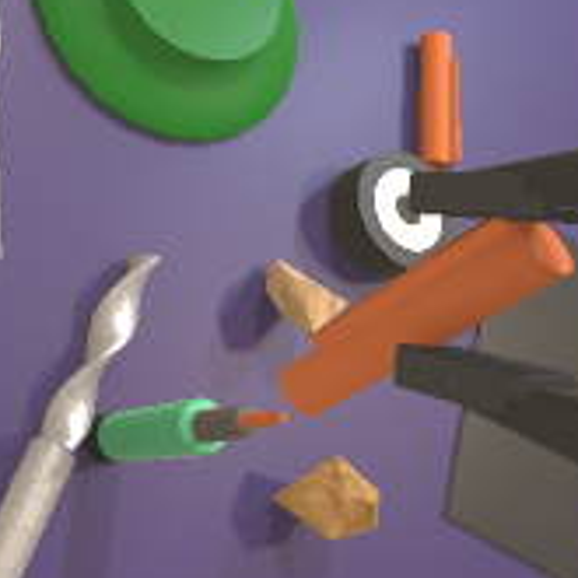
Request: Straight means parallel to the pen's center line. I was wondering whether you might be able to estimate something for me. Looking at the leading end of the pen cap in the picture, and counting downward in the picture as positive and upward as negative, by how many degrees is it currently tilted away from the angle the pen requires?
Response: +17°

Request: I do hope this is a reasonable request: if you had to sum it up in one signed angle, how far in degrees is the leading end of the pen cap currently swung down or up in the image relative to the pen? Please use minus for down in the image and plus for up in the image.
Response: -17°

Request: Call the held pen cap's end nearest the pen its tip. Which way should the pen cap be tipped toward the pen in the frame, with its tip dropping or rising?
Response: rising

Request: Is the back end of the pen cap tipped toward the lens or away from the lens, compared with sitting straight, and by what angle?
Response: Away from the lens, 11°

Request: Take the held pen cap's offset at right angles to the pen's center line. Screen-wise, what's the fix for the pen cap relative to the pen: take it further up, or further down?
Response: Take it further down on the screen.

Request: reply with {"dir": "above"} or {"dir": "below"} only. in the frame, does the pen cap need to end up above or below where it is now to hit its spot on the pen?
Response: {"dir": "below"}

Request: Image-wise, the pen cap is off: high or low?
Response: High
